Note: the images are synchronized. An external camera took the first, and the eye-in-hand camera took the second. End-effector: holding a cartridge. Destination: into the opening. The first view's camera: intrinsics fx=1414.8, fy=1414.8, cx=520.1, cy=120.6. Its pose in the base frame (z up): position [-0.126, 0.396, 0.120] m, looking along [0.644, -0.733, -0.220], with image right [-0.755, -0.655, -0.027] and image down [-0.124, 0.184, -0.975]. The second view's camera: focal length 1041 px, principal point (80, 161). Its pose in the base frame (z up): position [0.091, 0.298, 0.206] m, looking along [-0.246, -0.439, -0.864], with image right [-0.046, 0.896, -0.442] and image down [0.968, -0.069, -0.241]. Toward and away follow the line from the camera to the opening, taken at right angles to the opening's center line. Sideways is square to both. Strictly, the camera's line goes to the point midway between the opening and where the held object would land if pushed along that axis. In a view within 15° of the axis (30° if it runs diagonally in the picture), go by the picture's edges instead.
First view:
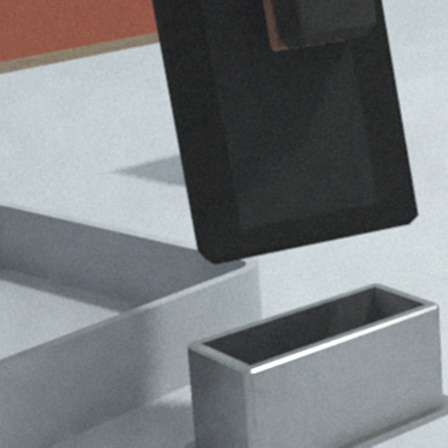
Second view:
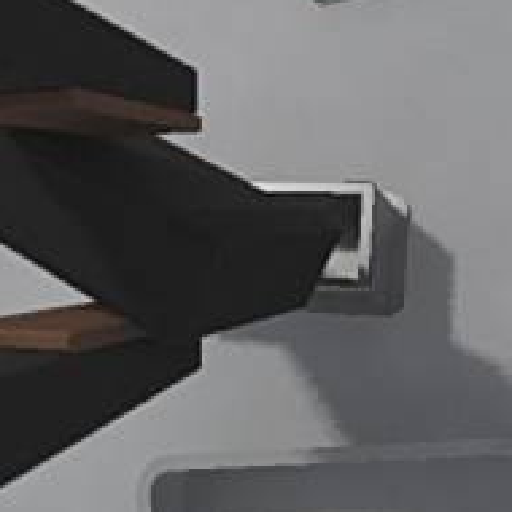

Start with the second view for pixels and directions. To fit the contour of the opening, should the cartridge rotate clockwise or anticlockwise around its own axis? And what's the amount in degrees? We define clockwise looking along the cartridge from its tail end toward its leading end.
anticlockwise, 26°
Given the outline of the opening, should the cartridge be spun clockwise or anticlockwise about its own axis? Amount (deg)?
anticlockwise, 26°
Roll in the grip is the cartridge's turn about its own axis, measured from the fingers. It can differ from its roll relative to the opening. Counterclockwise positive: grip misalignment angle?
-28°
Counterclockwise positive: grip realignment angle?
+28°
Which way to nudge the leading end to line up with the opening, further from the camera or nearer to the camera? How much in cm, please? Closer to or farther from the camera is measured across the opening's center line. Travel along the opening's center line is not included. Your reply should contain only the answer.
further, 0.05 cm
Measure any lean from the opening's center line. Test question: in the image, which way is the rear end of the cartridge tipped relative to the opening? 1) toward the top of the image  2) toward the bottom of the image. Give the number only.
2
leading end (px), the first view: (309, 241)
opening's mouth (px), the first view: (317, 323)
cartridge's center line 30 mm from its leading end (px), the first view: (278, 70)
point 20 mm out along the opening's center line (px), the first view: (310, 213)
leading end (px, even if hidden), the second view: (226, 215)
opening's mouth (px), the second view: (251, 231)
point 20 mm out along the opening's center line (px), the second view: (213, 208)
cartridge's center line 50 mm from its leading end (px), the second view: (86, 215)
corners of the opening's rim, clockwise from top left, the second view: (156, 189), (363, 192), (358, 278), (148, 267)
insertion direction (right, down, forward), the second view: [0.44, 0.24, 0.86]
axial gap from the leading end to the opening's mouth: 1.52 cm
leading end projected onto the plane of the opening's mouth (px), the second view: (254, 232)
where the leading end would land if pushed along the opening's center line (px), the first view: (314, 323)
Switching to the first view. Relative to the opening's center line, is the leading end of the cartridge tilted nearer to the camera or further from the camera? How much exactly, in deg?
nearer, 10°
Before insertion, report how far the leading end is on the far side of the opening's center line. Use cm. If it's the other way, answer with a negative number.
-0.02
